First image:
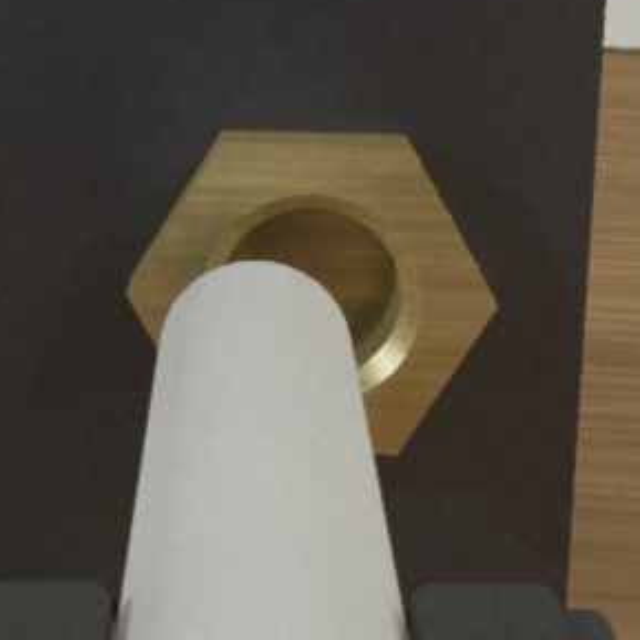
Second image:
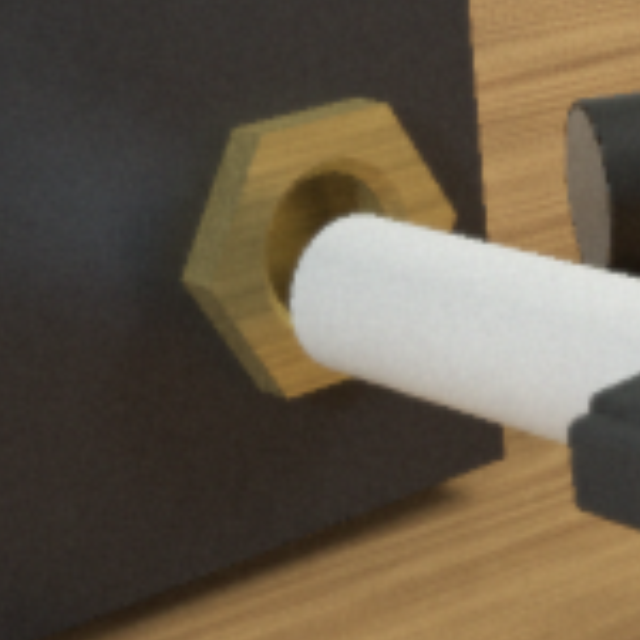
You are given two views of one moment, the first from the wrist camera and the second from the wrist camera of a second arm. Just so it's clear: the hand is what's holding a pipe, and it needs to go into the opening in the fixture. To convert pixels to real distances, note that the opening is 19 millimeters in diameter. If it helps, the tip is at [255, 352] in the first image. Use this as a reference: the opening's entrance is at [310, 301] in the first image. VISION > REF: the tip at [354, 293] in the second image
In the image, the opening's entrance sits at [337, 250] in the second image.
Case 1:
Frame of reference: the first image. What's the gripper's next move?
Move the pipe 5.9 mm right and 1.6 mm closer to the camera. Then slide it straight in.

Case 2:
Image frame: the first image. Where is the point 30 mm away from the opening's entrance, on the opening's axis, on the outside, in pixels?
[324, 407]

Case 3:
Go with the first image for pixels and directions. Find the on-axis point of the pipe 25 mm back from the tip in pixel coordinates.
[257, 453]

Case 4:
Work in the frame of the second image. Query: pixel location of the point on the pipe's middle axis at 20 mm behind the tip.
[464, 323]

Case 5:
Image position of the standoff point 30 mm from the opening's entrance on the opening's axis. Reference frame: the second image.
[498, 291]

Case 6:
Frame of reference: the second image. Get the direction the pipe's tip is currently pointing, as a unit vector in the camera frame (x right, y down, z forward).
[-0.65, -0.13, 0.75]

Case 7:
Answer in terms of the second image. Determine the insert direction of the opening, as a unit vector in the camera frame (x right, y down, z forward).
[-0.65, -0.13, 0.75]

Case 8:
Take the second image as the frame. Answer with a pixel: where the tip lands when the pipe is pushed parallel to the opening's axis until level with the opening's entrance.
[302, 278]

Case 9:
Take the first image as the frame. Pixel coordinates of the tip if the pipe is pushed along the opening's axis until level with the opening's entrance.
[254, 319]

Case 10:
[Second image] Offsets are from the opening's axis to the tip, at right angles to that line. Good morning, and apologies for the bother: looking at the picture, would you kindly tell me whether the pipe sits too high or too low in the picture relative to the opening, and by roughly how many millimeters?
Too low, by 4.5 mm

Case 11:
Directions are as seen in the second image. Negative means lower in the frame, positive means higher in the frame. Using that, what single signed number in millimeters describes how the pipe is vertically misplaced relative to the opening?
-4.5 mm

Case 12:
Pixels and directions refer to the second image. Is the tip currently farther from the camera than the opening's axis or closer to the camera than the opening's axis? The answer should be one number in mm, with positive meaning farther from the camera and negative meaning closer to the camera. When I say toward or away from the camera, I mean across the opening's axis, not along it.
-4.2

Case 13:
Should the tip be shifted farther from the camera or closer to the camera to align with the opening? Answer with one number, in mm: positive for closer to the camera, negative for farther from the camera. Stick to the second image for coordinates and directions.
-4.2
